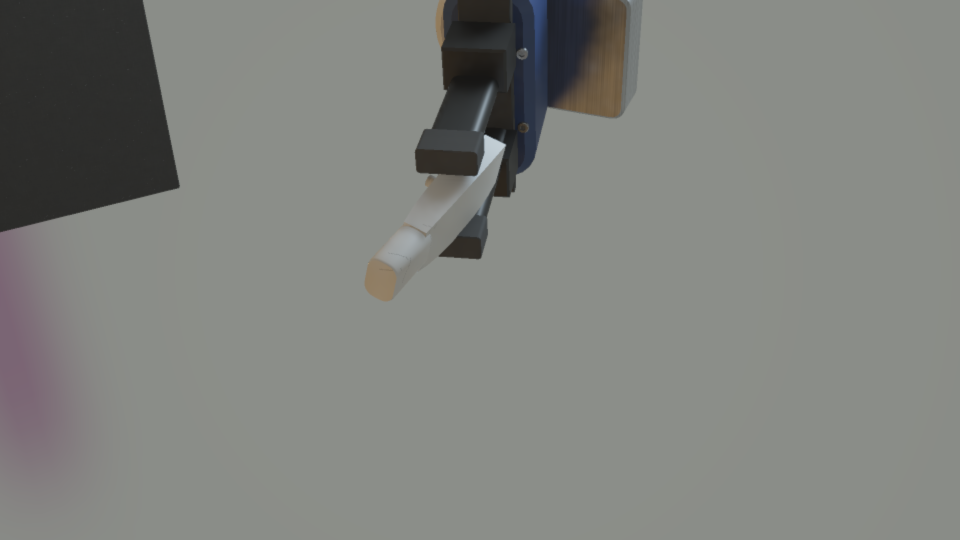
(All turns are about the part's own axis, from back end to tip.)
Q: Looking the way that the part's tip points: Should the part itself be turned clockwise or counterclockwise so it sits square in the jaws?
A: Clockwise
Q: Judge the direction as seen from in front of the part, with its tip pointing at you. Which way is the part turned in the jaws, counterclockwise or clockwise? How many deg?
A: Clockwise, 16 deg
